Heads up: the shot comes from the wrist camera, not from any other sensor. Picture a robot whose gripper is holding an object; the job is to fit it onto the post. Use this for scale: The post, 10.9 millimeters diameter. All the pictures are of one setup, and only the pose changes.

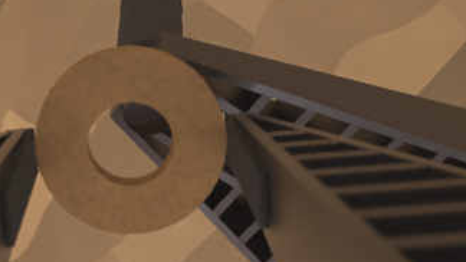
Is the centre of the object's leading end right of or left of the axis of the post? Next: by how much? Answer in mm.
left, 3.6 mm
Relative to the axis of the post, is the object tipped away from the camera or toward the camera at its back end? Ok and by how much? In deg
toward, 20 degrees
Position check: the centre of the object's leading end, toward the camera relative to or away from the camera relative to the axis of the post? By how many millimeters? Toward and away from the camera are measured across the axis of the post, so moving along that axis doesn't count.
away, 0.5 mm
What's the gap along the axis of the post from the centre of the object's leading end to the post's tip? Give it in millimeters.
8.4 mm

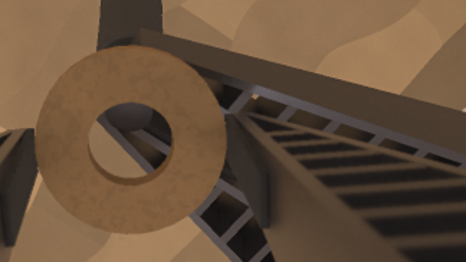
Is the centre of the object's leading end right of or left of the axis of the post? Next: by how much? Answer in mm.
right, 0.5 mm
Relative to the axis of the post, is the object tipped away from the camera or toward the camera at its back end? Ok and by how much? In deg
toward, 19 degrees
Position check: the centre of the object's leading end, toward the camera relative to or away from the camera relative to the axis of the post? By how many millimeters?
away, 2.2 mm
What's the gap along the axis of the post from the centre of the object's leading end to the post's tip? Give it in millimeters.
7.4 mm

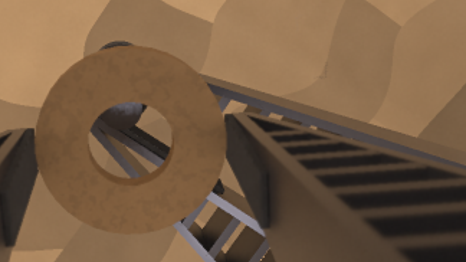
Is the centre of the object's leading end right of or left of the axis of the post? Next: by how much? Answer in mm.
right, 1.9 mm
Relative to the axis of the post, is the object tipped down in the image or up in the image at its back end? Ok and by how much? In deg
0 degrees
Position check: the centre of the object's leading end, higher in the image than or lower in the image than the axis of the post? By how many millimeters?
lower, 0.4 mm
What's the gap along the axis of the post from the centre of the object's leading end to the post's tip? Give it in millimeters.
Unclear from nearly end-on: probably 12 to 33 mm. A look from the side would help.
